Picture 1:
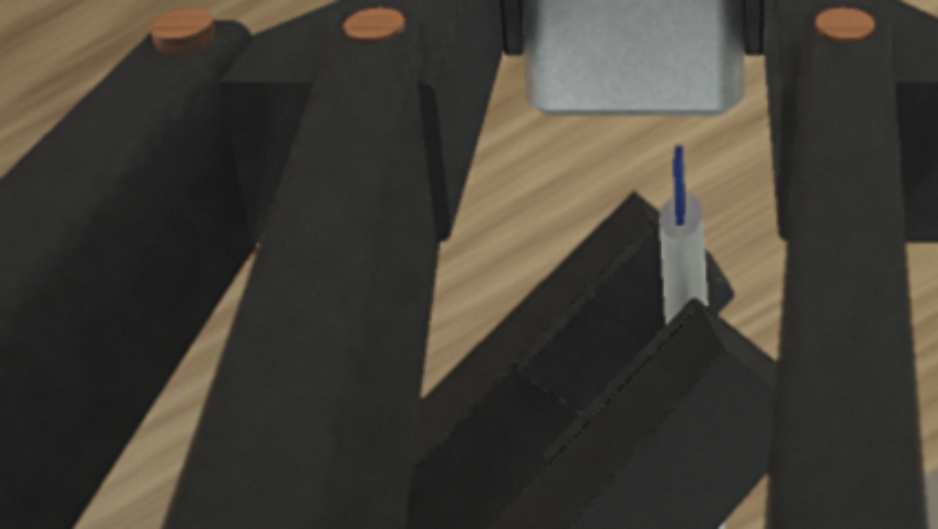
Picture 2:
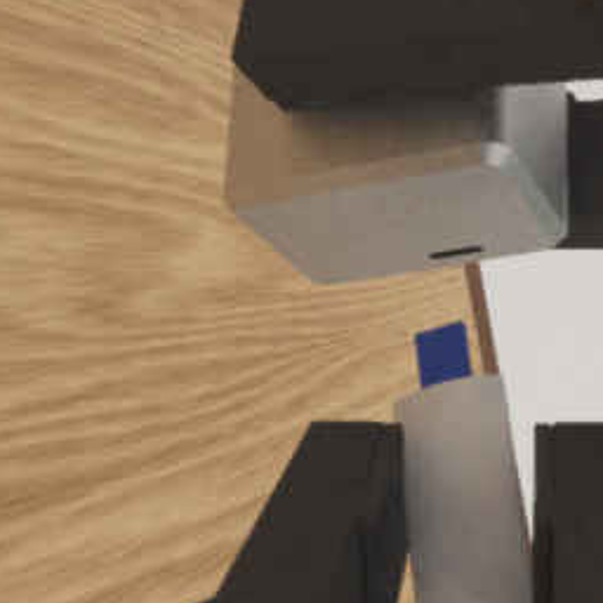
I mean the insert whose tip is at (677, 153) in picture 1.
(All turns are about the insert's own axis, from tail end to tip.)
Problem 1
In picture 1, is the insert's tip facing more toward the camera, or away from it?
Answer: toward
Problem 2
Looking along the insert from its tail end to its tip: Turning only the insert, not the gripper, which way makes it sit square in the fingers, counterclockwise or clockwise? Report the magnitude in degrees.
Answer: 21° clockwise
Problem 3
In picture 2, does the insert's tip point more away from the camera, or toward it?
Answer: away
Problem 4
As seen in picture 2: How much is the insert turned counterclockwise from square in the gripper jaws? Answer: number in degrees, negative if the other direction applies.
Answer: 21
